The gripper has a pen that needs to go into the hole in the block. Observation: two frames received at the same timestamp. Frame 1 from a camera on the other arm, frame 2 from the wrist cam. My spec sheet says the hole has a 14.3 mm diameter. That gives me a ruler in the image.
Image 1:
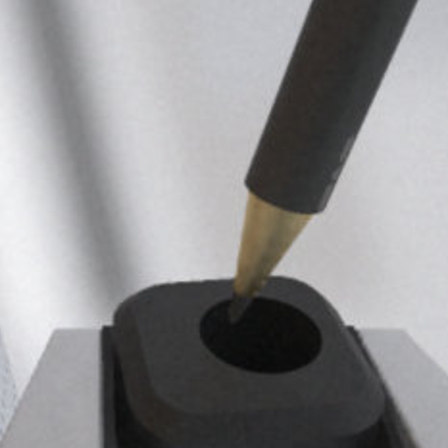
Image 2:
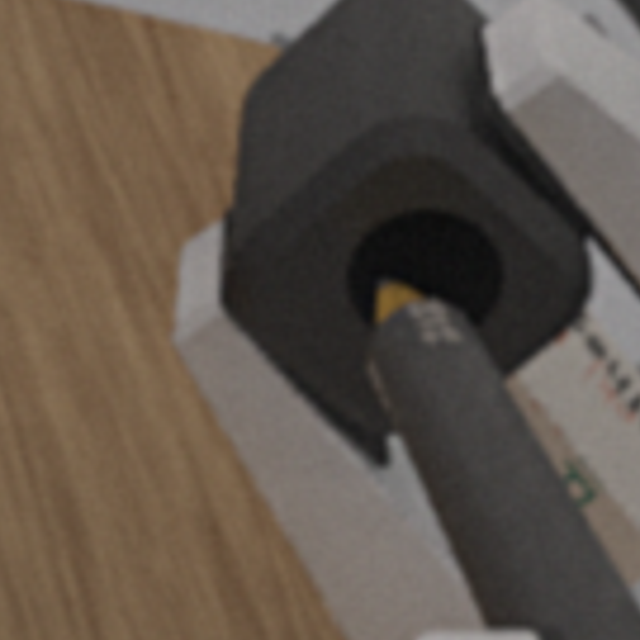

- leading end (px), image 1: (232, 320)
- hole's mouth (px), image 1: (260, 332)
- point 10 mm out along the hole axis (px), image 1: (271, 263)
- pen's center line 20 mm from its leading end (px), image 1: (293, 172)
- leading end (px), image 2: (385, 283)
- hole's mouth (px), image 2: (425, 279)
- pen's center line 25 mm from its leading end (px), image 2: (440, 387)
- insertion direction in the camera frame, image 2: [-0.01, -0.59, 0.81]
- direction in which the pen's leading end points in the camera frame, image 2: [-0.16, -0.42, 0.89]
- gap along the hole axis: 0 mm
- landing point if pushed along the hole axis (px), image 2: (385, 281)
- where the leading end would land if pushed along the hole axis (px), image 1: (232, 321)
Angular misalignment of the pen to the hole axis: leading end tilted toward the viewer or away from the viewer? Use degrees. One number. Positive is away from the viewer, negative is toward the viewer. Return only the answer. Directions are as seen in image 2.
10
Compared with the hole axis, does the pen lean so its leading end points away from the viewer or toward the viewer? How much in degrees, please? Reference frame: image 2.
away, 10°
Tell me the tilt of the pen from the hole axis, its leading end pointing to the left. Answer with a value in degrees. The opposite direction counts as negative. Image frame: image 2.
9
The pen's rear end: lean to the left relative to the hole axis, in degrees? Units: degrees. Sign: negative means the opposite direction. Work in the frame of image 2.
-9
